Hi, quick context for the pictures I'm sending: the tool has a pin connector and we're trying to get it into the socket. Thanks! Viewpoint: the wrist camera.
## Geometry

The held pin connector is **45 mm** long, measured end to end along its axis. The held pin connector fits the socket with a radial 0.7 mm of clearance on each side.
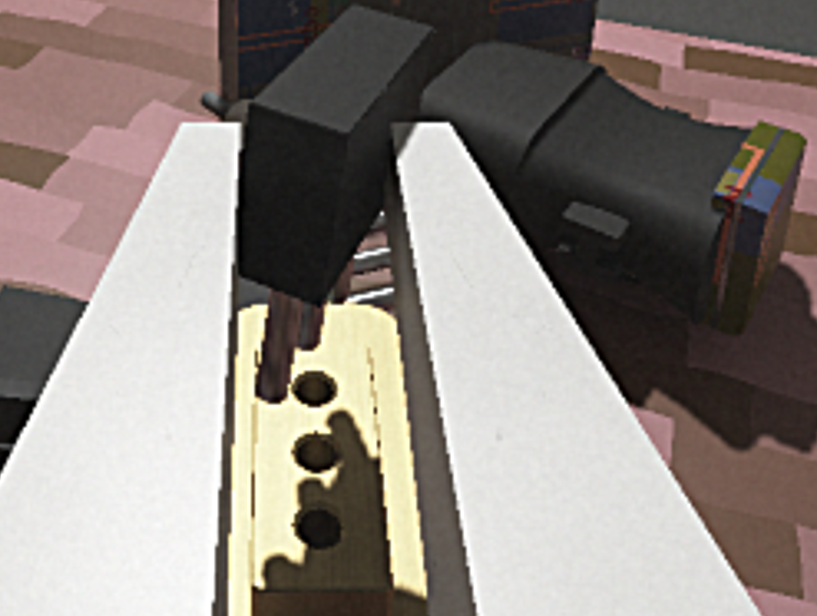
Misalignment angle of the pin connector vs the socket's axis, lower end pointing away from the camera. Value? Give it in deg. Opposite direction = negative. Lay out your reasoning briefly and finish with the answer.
If it were straight, the pin connector would be seen about 46° from end-on
It's seen about 51° from end-on
Its back end leans 51 - 46 = 5° further from the camera, so its lower end points nearer to the camera
Final answer: -5
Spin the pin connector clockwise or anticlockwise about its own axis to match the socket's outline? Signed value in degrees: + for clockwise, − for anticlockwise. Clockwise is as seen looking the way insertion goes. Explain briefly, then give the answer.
Across its lower end, its midline runs from (291, 334) to (318, 345)
Matched to the socket, that would run from (289, 338) to (319, 341)
So it's rolled about 24° clockwise
Final answer: -24
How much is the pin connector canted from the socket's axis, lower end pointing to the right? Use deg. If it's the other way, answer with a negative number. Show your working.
Lower end at (304, 340)
30 mm back along its center line: (334, 162)
If it were straight, that would be at (306, 169)
The difference has a component of 27.4 px to the right
At about 7.34 px/mm, that's 27.4 / 7.34 = 3.7 mm
Its back end leans asin(3.7 / 30) = 7° that way, so its lower end points to the left
Final answer: -7
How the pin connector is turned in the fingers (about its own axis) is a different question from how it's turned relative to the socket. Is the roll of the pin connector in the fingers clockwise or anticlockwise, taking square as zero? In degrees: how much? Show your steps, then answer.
Across its lower end, its midline runs from (291, 334) to (318, 345)
Square in the fingers, that would run from (289, 338) to (319, 341)
So it's rolled about 23° clockwise
Final answer: Clockwise, 23°
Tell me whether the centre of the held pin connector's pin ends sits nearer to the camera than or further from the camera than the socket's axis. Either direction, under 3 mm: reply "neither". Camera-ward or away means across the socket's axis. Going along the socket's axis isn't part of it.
Further
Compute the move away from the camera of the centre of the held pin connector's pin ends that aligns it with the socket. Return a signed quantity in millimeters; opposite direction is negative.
-5.1
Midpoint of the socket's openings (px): (316, 452)
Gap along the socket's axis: 16.4 mm
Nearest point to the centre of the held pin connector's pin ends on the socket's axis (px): (318, 367)
